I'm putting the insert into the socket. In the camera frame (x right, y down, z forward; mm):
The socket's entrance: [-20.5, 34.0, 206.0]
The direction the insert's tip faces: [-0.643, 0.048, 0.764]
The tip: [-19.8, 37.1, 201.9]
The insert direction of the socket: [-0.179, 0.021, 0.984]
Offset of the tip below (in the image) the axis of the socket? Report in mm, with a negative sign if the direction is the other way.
3.2
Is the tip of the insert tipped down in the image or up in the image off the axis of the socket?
down
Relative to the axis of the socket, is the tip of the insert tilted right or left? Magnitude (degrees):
left, 30°
